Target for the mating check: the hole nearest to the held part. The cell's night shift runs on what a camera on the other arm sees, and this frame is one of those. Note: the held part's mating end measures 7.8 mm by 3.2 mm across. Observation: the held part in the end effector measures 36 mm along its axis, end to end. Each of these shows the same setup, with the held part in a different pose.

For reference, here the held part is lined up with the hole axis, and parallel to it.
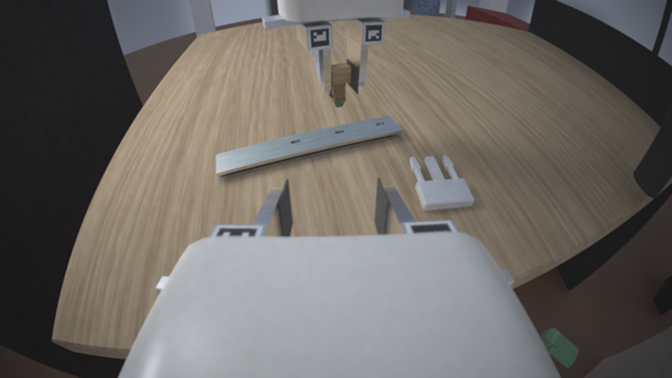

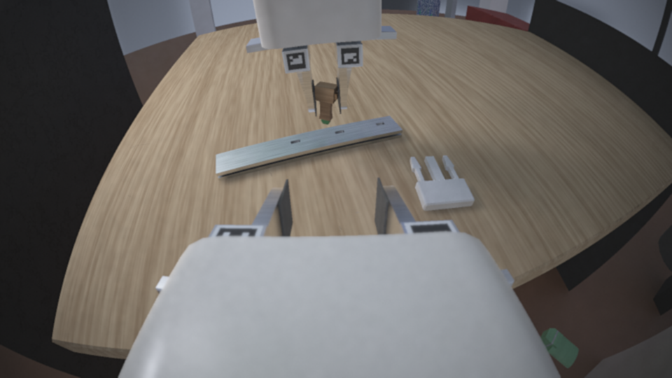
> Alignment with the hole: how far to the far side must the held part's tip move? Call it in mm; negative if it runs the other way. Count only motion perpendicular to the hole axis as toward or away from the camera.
3
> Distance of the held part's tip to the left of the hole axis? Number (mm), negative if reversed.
12

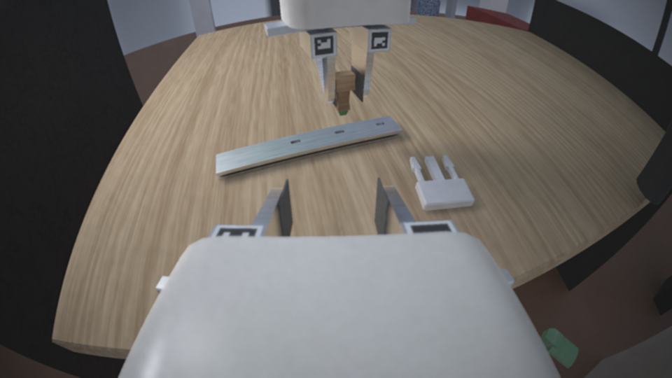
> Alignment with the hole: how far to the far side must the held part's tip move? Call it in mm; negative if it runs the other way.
8
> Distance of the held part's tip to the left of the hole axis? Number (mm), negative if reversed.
-3

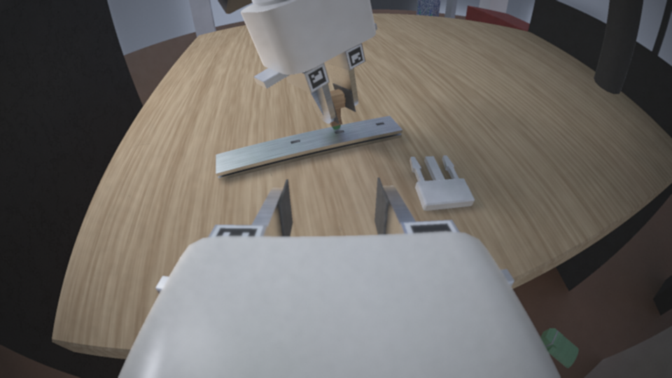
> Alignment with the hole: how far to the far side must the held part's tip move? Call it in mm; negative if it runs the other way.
-4
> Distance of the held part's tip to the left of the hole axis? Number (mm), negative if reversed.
3

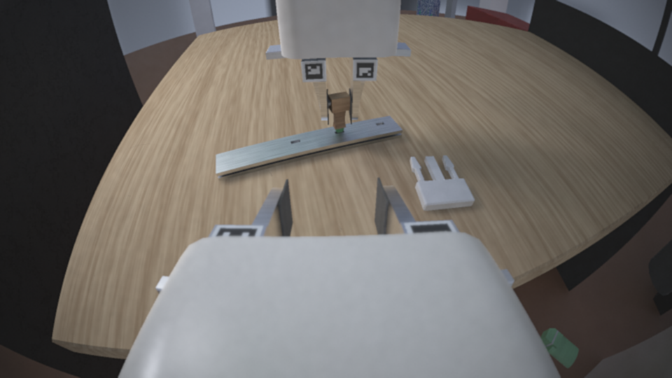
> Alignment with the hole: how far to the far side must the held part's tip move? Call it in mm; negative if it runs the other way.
0
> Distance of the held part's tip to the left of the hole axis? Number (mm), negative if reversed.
0

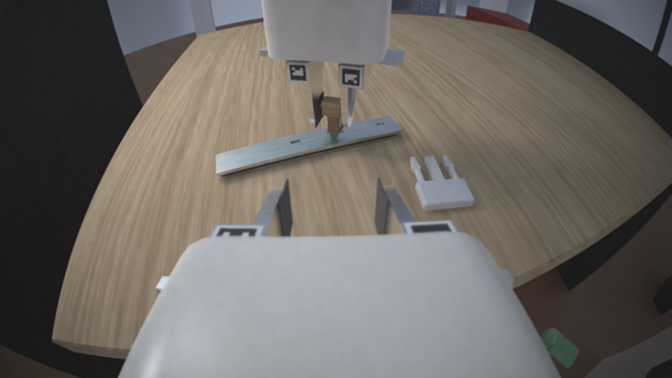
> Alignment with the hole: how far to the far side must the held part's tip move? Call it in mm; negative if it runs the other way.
7
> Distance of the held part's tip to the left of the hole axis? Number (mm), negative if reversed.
5
